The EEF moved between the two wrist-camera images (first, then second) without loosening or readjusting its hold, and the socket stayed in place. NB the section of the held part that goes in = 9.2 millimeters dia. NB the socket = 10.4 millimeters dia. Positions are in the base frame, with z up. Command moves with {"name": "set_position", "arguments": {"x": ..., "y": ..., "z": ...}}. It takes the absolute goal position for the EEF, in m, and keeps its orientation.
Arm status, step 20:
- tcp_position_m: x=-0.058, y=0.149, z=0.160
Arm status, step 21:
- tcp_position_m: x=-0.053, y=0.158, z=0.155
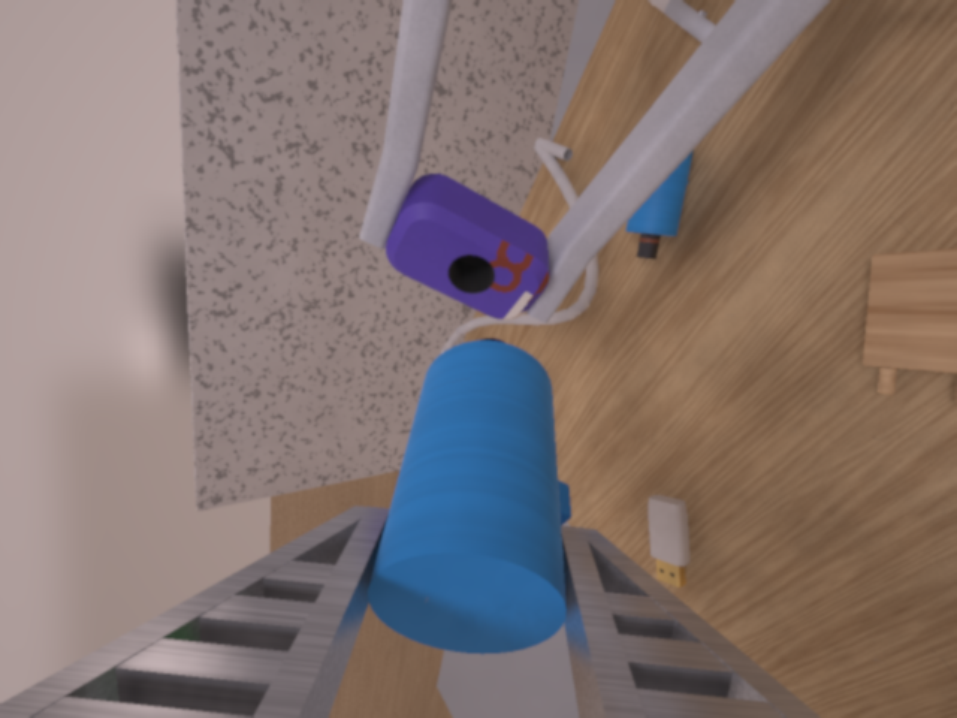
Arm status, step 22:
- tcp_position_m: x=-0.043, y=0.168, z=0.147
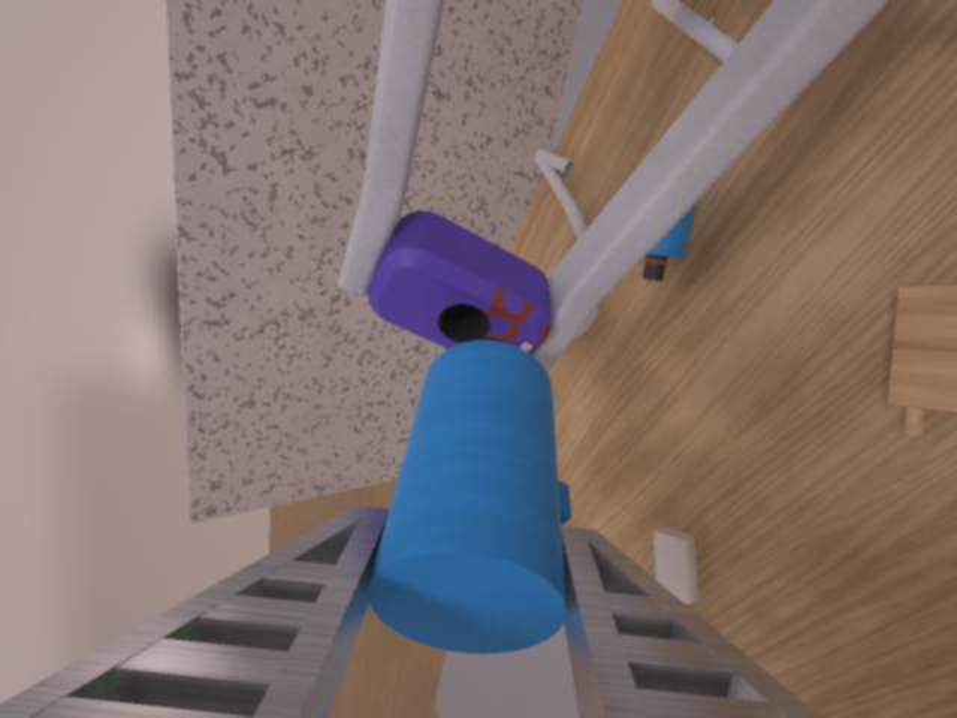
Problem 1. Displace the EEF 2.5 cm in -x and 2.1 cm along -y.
{"name": "set_position", "arguments": {"x": -0.068, "y": 0.147, "z": 0.147}}

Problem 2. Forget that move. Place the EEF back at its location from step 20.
{"name": "set_position", "arguments": {"x": -0.058, "y": 0.149, "z": 0.160}}
